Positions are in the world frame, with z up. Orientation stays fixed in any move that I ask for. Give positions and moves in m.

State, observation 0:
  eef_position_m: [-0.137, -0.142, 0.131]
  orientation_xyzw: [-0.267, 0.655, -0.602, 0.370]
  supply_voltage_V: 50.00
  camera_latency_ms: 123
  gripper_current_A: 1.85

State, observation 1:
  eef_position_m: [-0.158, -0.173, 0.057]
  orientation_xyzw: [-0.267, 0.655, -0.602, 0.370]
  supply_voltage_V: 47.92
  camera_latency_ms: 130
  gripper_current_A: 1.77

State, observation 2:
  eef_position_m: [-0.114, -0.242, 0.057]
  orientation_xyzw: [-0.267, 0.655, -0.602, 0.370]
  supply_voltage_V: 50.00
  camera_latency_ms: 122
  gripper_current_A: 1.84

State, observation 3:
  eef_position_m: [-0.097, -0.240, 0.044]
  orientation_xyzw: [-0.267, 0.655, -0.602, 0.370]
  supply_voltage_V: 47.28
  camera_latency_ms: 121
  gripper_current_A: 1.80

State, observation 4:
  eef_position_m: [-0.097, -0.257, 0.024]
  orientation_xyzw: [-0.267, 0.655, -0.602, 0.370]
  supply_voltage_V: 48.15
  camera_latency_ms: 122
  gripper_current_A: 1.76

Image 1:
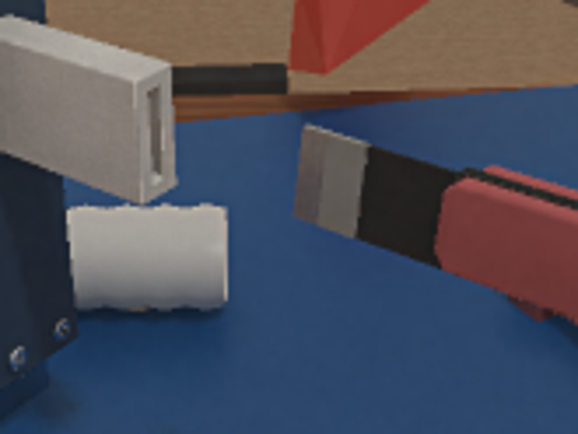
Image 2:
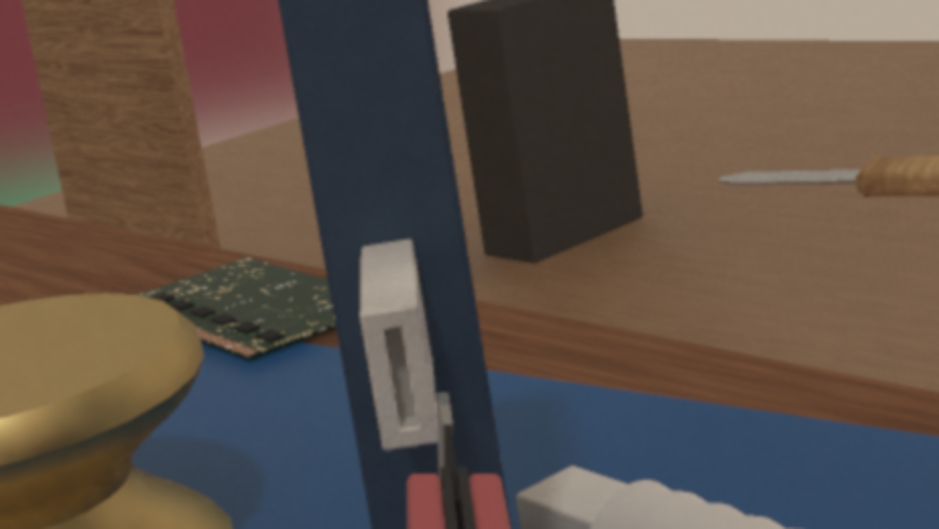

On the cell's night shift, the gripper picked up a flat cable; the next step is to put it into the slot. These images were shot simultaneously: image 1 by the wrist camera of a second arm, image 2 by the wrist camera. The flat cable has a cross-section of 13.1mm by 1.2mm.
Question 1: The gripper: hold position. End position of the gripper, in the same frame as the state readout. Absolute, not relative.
[-0.097, -0.257, 0.024]
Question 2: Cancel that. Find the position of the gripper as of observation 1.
[-0.158, -0.173, 0.057]
